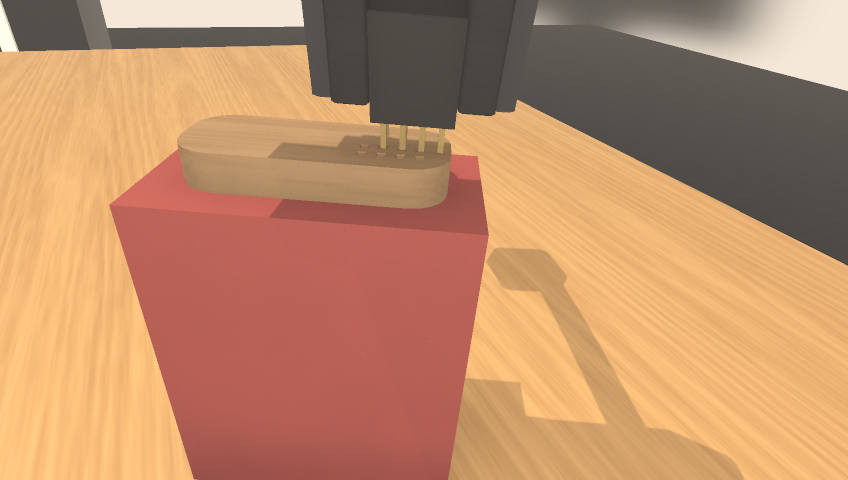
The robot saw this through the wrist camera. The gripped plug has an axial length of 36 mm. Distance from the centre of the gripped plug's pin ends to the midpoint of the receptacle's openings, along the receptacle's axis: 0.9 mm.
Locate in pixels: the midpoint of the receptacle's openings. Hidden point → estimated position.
(391, 151)
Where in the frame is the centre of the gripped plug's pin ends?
(412, 143)
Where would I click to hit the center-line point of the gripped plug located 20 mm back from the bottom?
(415, 74)
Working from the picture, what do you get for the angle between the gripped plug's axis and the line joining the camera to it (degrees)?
55
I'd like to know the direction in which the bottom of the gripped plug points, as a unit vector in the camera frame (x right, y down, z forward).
[-0.06, 0.69, 0.72]
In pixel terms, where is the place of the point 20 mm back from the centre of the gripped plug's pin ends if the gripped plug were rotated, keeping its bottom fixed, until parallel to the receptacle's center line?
(417, 67)
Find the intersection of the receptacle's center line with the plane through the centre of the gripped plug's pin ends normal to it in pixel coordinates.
(391, 148)
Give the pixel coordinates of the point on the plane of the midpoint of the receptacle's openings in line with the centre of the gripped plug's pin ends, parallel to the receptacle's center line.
(412, 146)
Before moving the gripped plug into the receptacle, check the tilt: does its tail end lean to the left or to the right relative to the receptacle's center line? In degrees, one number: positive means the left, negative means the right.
1
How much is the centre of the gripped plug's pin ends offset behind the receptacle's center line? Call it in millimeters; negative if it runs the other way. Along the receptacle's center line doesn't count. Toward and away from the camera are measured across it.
4.5
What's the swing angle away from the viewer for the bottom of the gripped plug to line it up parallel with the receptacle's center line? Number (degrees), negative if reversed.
-14
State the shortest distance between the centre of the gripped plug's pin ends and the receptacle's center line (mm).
7.1
